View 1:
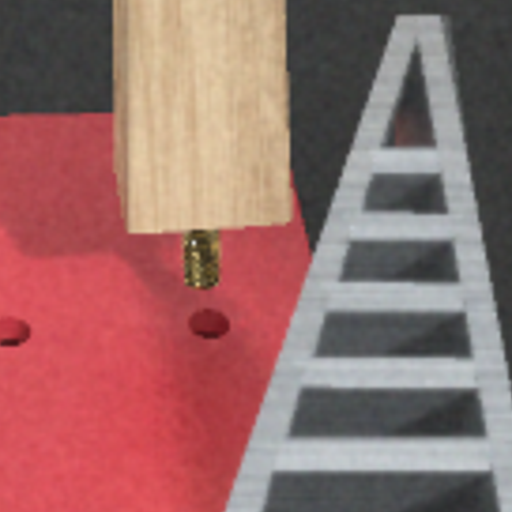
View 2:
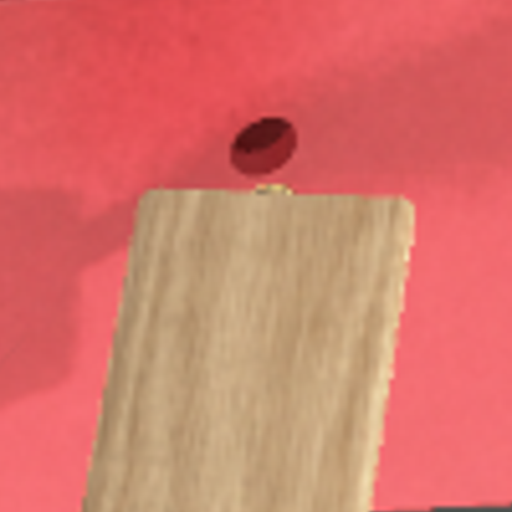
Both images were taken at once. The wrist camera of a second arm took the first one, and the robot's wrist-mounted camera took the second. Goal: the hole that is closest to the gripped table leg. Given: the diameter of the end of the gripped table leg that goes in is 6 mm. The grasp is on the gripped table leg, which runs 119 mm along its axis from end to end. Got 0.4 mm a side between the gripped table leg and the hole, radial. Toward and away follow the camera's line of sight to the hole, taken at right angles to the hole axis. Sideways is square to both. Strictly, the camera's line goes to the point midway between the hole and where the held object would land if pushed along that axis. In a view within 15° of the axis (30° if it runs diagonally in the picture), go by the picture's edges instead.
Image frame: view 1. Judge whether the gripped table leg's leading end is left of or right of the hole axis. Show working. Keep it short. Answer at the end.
Tip at x=202, y=281, hole at x=209, y=323
Gap along the axis ≈ 8.7 mm
Pushed straight in, it lands at x=199, y=322
Its miss has a component of 9.5 px left
Scale that way ≈ 6.26 px/mm
Offset = 9.5 / 6.26 = 1.5 mm
=> left
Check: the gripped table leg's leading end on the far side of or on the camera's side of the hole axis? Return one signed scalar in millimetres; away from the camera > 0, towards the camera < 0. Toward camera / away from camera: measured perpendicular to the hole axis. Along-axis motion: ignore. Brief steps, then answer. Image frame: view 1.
View 1: tip at x=202, y=281, hole at x=209, y=323
View 2: tip at x=270, y=206, hole at x=263, y=147
Let g be the gap along the axis, d the offset away from view 1's camera, and s the offset to the right in view 1
s ≈ -1.5 mm
In view 1 it looks 6.4 mm out along the axis: 0.73 g + 0.68 d = 6.4
In view 2 it looks 5.9 mm out along the axis: 0.56 g - 0.42 d - 0.71 s = 5.9
Solving: g = 8.7 mm, d = 0.1 mm
=> 0.1
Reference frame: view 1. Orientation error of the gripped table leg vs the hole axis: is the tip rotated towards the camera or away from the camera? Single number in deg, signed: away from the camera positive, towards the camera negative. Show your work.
Tip at x=202, y=281
30 mm back along its center line: x=198, y=106
If it were straight, that would be at x=212, y=129
The difference has a component of 26.7 px away from the camera
At about 3.99 px/mm, that's 26.7 / 3.99 = 6.7 mm
Its tail end leans asin(6.7 / 30) = 13° that way, so its tip points towards the camera
=> -13
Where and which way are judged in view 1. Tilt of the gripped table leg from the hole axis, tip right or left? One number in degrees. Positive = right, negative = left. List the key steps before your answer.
Tip at x=202, y=281
30 mm back along its center line: x=198, y=106
If it were straight, that would be at x=212, y=129
The difference has a component of 15.7 px left
At about 6.67 px/mm, that's 15.7 / 6.67 = 2.4 mm
Its tail end leans asin(2.4 / 30) = 5° that way, so its tip points right
=> 5
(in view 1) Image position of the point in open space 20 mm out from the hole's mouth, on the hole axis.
x=215, y=227
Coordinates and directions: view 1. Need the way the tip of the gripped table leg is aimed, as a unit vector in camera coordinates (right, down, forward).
[0.02, 0.94, 0.33]
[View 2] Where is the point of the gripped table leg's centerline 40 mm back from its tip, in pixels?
x=225, y=468
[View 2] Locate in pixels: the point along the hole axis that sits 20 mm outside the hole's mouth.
x=293, y=257
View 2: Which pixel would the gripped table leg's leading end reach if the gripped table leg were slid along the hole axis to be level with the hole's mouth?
x=257, y=160
